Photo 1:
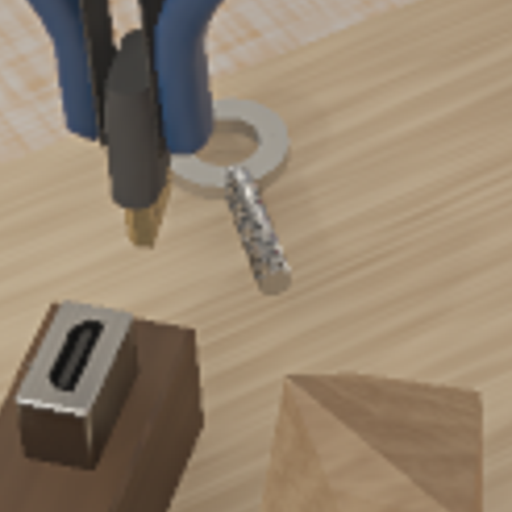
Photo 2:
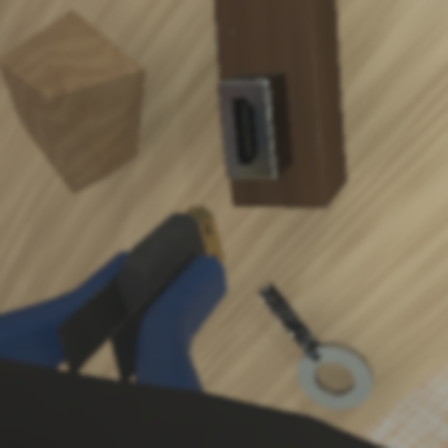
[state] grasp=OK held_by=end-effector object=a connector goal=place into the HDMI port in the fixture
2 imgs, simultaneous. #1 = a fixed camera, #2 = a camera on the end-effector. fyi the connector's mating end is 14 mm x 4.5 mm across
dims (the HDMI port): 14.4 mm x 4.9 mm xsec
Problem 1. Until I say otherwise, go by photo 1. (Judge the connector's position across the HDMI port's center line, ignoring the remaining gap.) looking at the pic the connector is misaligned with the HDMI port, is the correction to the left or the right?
to the left

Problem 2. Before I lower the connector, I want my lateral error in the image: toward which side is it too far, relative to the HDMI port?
The right.

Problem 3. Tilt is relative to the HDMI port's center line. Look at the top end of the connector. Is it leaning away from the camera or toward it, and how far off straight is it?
Away from the camera, 3 degrees

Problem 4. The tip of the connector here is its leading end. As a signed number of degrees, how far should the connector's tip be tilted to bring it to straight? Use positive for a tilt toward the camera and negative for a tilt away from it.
-3°

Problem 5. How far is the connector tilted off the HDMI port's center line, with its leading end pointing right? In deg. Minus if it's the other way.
-1

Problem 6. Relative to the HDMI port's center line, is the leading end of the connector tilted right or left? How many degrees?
1° left

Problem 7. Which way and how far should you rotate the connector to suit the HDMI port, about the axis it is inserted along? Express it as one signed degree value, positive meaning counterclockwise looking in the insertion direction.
-7°

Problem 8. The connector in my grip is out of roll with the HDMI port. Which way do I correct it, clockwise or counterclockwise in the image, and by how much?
Clockwise, by 7°.

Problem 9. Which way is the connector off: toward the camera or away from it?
Away from the camera, 15 mm.

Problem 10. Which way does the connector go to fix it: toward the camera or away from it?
Toward the camera, 15 mm.
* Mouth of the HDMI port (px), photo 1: x=74, y=354
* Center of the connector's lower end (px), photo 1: x=148, y=217
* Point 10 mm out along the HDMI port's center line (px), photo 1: x=68, y=306
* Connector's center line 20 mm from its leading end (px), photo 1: x=139, y=114
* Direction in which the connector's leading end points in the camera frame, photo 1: [0.04, 0.84, 0.55]
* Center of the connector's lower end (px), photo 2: x=209, y=236
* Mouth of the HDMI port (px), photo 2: x=245, y=131
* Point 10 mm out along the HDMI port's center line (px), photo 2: x=226, y=142
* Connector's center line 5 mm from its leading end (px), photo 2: x=200, y=246
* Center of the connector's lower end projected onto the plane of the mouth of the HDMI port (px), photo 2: x=230, y=218
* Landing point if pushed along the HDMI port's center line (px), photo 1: x=154, y=269

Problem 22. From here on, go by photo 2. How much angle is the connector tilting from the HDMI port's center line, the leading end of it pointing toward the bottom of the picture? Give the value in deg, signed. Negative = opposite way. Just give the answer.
-2

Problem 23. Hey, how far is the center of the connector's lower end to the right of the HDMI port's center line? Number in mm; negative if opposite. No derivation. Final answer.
-5

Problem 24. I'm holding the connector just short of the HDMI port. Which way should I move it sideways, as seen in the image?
Right.
